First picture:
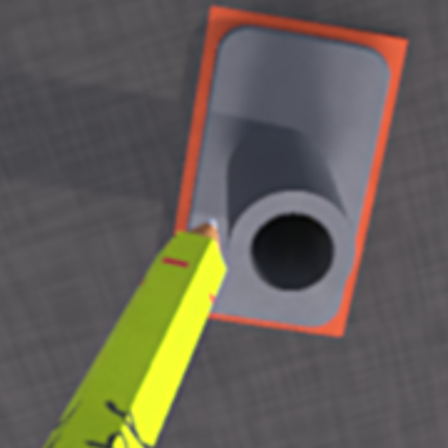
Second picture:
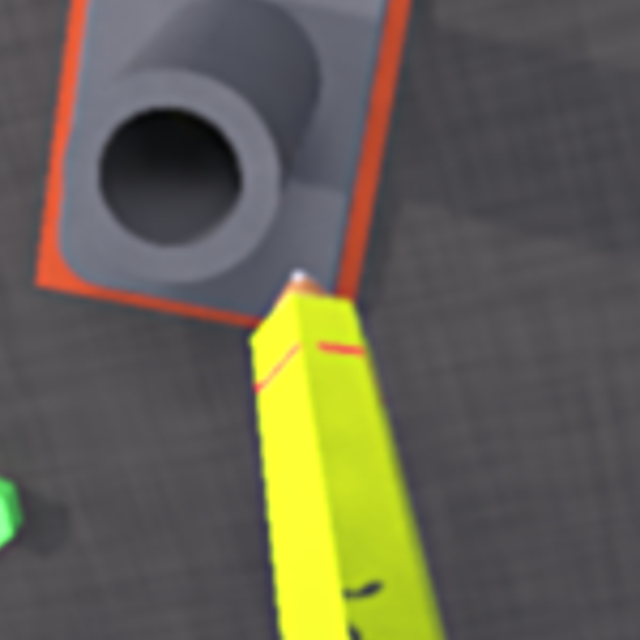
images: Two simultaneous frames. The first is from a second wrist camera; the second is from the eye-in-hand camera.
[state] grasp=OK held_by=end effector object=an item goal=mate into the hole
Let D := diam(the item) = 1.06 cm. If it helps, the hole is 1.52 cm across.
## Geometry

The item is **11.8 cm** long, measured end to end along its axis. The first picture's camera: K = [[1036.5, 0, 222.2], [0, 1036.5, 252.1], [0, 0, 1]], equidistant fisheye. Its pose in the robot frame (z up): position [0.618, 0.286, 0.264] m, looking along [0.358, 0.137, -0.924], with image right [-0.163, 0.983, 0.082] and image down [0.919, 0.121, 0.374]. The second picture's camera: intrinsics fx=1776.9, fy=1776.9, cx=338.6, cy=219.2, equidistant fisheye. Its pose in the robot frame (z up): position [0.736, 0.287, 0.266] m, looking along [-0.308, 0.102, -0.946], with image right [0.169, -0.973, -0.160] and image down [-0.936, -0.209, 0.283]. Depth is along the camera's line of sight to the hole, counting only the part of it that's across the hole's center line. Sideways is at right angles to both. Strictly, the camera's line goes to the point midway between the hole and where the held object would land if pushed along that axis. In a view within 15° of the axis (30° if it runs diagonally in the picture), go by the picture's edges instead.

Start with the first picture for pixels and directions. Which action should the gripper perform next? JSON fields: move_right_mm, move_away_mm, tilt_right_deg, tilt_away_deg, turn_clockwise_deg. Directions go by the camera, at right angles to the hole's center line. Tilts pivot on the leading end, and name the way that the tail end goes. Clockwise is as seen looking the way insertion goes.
{"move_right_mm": 13.3, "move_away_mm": 9.4, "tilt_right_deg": 9, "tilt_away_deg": 1, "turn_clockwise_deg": 0}
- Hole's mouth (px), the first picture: (292, 252)
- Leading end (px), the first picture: (211, 222)
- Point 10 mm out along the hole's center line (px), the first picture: (296, 274)
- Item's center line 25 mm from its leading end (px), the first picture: (183, 279)
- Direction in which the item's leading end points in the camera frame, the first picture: [0.16, -0.36, 0.92]
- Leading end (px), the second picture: (300, 277)
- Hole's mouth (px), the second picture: (169, 177)
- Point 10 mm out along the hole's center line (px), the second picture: (151, 205)
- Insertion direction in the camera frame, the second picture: [0.08, -0.30, 0.95]
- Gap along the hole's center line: 7 mm
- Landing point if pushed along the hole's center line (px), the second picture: (307, 256)
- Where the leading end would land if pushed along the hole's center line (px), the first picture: (212, 209)

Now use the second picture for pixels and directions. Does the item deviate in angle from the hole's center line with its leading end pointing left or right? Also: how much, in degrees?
9° left
